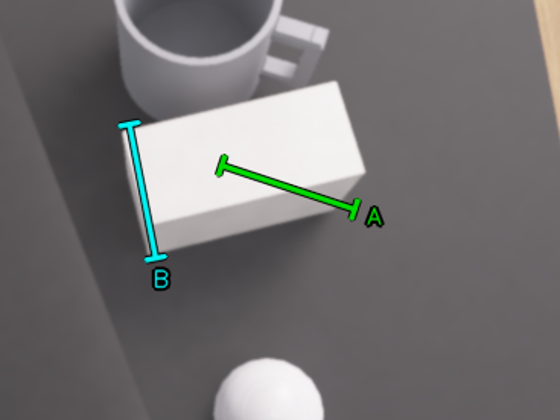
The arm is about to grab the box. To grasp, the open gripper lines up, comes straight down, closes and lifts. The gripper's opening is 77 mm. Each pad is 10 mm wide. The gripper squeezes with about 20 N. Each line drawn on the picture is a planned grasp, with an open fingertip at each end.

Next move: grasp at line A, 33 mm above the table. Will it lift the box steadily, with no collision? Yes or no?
No
